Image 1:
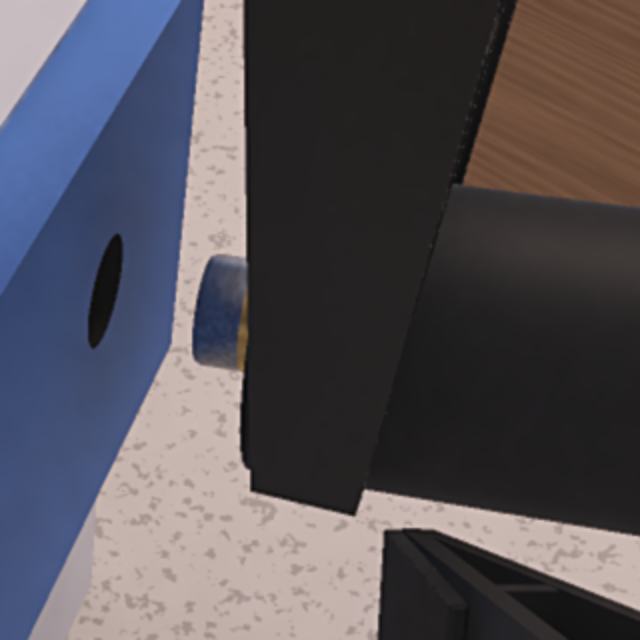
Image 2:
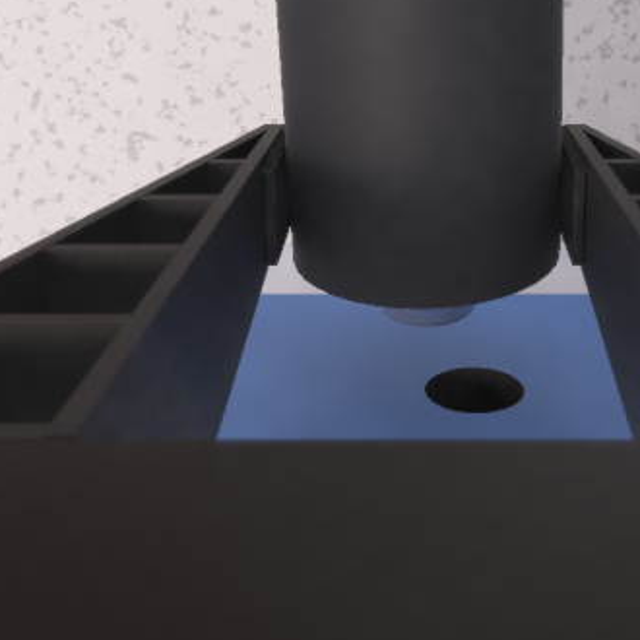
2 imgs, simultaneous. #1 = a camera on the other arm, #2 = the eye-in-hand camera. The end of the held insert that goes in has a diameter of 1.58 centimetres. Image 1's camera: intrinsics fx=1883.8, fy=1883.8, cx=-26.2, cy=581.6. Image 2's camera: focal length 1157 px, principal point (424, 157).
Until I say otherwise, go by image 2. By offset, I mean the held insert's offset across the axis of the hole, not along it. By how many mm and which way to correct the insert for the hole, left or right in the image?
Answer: 8 mm right
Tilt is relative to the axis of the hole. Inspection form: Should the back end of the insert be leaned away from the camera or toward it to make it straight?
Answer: The back end should be leaned 4° away from the camera.
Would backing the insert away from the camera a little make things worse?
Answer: Yes
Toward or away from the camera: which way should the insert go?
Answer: Toward the camera
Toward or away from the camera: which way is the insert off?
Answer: Away from the camera
